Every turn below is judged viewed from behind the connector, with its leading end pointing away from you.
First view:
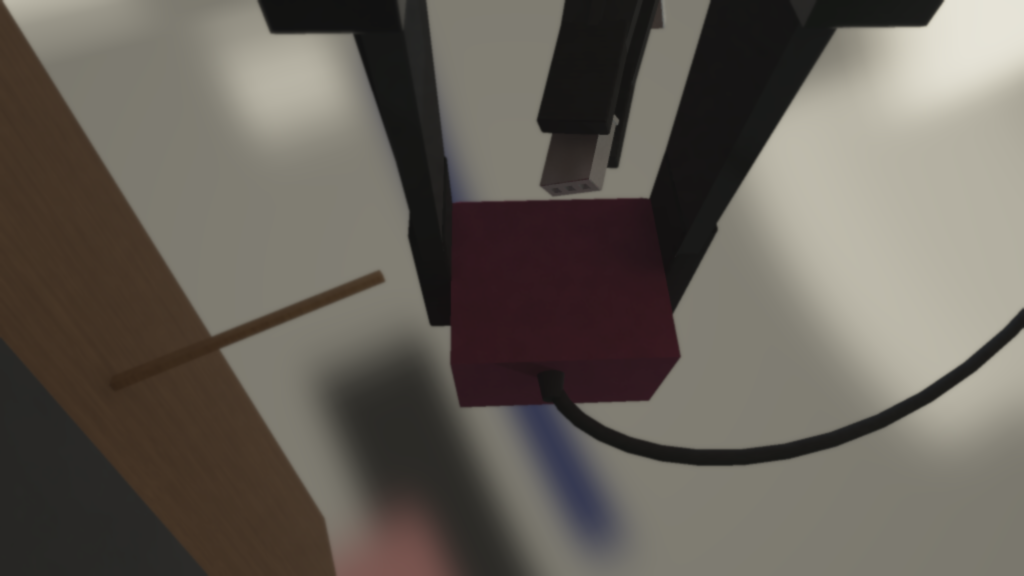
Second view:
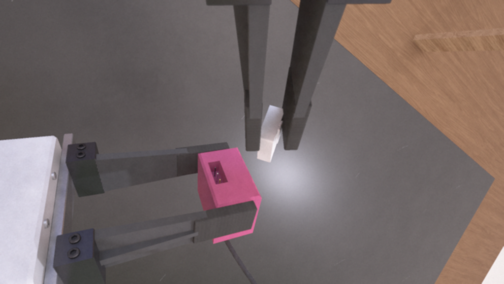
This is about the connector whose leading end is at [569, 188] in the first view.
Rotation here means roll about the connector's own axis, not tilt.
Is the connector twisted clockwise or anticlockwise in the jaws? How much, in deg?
clockwise, 21 deg
